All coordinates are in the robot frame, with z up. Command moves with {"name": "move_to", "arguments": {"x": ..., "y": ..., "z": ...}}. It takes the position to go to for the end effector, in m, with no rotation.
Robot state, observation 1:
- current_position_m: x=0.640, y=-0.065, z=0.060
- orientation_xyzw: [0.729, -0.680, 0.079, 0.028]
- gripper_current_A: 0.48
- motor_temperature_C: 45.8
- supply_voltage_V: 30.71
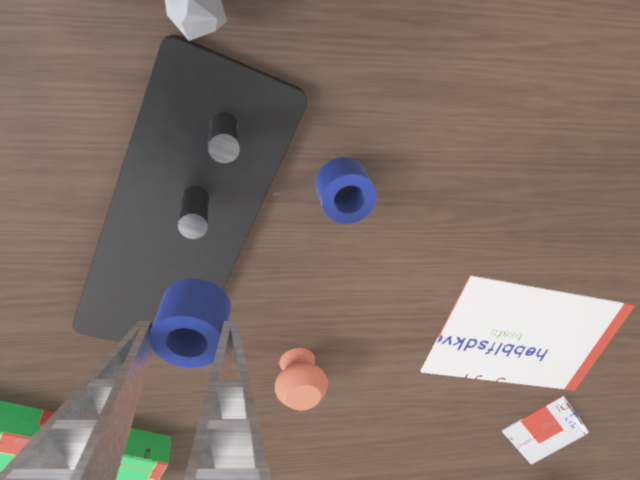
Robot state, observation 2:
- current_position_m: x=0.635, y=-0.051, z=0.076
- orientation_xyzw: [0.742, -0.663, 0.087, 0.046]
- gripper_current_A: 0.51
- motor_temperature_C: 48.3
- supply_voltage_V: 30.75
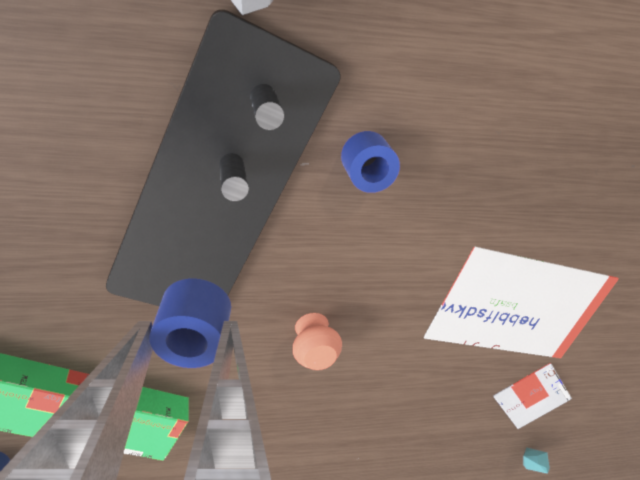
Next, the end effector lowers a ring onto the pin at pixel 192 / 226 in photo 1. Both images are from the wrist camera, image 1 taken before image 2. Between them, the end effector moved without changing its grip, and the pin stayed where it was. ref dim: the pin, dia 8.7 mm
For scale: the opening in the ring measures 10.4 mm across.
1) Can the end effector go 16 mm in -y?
{"name": "move_to", "arguments": {"x": 0.635, "y": -0.067, "z": 0.076}}
